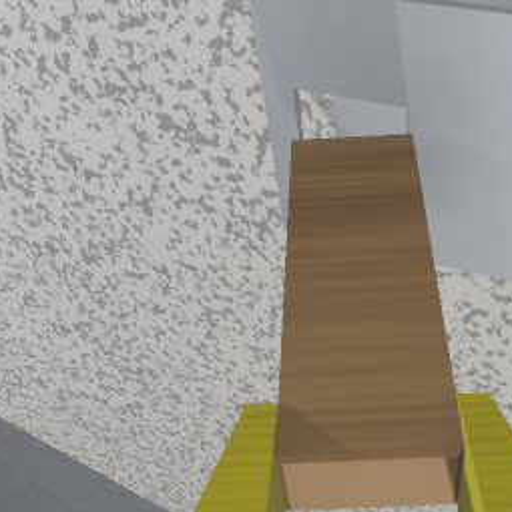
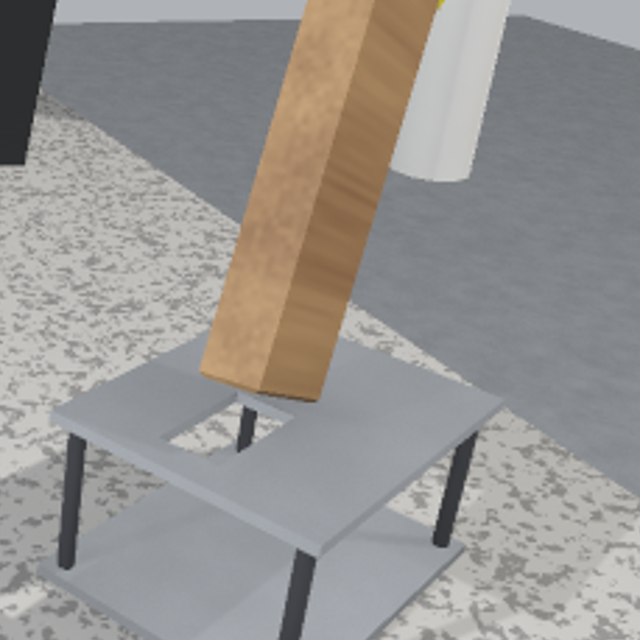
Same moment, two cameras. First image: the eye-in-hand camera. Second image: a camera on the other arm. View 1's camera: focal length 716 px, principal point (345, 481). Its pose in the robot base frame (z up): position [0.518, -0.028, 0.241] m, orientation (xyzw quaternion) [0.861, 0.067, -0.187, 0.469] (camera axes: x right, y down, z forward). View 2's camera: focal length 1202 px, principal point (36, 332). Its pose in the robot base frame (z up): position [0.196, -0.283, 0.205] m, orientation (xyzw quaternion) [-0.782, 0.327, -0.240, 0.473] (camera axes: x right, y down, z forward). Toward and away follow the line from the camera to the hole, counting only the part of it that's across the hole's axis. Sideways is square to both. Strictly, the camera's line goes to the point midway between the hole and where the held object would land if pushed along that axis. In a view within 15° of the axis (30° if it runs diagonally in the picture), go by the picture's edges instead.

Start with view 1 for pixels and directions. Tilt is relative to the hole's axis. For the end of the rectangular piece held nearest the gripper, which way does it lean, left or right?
right
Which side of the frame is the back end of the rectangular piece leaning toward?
Right
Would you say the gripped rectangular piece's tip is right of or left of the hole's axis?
Right
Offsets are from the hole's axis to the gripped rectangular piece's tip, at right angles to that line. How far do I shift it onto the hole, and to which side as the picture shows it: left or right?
6.6 mm to the left
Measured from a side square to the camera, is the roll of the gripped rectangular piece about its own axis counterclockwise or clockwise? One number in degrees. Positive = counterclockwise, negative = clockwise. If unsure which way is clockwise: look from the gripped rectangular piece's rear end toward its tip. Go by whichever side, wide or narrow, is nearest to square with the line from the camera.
-1
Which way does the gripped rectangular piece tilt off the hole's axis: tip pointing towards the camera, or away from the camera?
Away
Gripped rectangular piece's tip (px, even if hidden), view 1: (352, 163)
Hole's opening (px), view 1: (349, 127)
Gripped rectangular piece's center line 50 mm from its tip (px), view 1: (358, 263)
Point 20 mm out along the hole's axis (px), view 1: (323, 165)
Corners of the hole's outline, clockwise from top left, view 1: (292, 88), (406, 107), (405, 165), (299, 146)
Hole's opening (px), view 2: (228, 426)
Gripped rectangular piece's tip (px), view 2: (259, 390)
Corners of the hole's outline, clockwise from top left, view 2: (158, 436), (237, 391), (295, 416), (218, 465)
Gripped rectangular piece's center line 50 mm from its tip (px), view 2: (316, 199)
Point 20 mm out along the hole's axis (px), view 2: (239, 357)
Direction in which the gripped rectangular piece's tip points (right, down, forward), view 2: [-0.27, 0.96, 0.07]
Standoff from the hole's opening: 10.5 mm
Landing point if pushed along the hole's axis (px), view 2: (253, 426)
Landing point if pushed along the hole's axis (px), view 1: (366, 144)
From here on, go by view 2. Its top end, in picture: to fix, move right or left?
left
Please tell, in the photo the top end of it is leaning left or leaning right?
right
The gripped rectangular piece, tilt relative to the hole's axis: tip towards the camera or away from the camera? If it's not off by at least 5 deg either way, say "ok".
Towards
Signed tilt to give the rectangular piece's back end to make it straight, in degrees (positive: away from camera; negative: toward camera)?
-24°
